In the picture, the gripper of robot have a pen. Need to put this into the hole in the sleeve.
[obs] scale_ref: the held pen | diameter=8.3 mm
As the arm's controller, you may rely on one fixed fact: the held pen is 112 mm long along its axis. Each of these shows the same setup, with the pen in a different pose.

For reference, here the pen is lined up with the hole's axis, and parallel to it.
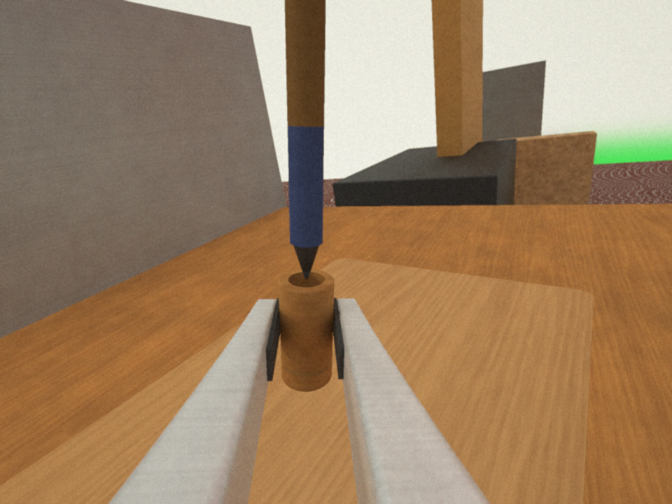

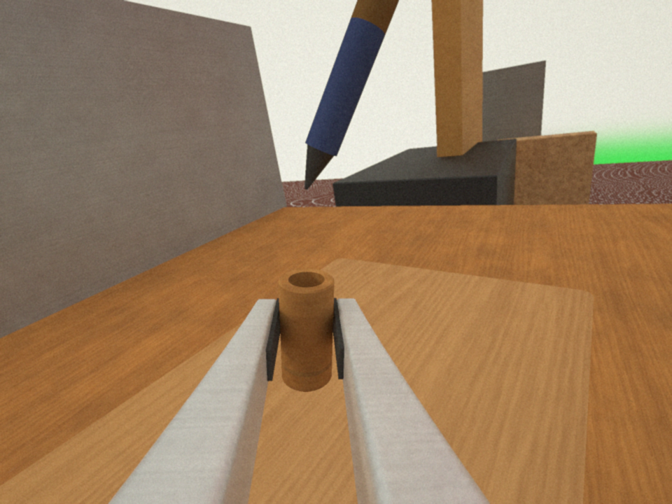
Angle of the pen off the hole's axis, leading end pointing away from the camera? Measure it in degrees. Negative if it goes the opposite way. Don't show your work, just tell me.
0
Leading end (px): [305, 189]
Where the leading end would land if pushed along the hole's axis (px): [306, 273]
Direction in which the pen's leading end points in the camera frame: [-0.38, 0.88, 0.29]

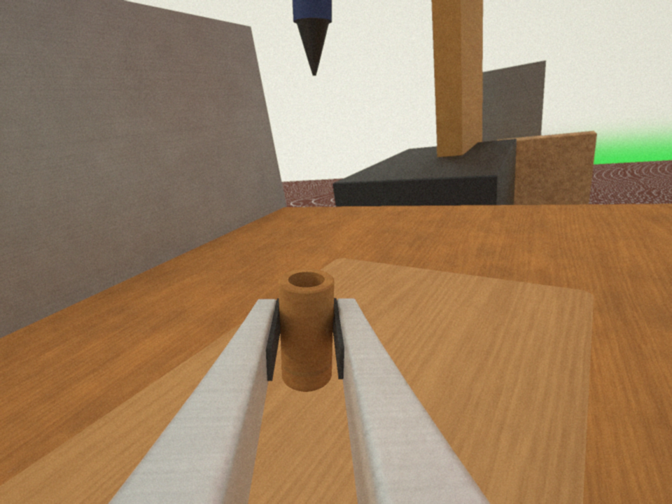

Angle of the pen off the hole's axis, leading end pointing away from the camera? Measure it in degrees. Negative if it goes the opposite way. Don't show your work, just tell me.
+3
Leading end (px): [314, 75]
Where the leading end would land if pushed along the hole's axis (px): [313, 273]
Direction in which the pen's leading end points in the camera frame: [0.01, 0.91, 0.41]
